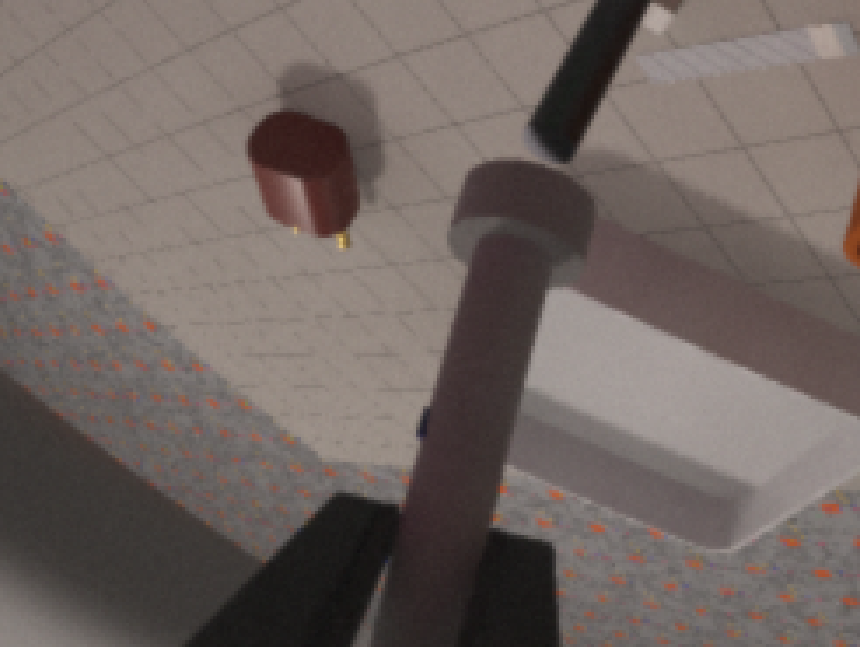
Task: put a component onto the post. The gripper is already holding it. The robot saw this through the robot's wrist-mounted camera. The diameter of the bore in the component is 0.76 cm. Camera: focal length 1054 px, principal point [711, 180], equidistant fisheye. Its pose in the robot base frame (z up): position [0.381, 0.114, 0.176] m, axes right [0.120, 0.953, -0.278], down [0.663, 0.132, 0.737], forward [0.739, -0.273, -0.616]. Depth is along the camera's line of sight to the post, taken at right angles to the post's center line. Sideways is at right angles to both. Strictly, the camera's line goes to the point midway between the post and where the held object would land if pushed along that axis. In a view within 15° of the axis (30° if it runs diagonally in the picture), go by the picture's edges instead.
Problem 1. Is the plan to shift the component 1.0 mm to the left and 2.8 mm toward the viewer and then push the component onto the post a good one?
Not yet. Tilt the component's tail end 10° to the left and 2° toward the viewer, pivoting on its leading end. Then make that move, and push it straight on.
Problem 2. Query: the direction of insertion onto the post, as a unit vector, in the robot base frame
[0.00, 0.00, -1.00]
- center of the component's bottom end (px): [530, 197]
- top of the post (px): [548, 144]
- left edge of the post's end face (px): [523, 131]
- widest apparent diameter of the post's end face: 57 px
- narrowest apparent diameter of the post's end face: 34 px
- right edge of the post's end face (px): [573, 157]
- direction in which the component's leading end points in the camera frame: [0.14, -0.82, 0.55]
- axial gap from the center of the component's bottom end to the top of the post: 6.5 mm
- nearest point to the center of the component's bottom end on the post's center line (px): [529, 182]
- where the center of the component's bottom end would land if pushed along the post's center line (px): [549, 159]
